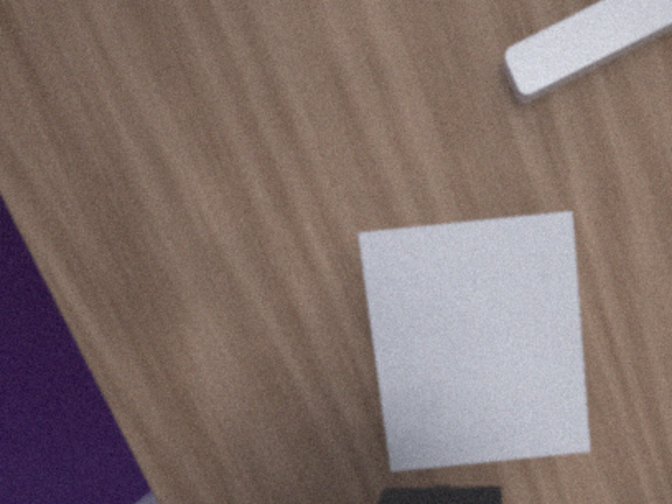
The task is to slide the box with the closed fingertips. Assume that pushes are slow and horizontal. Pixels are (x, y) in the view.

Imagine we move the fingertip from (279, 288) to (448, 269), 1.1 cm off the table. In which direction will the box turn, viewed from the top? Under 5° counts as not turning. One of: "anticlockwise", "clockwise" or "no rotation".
clockwise
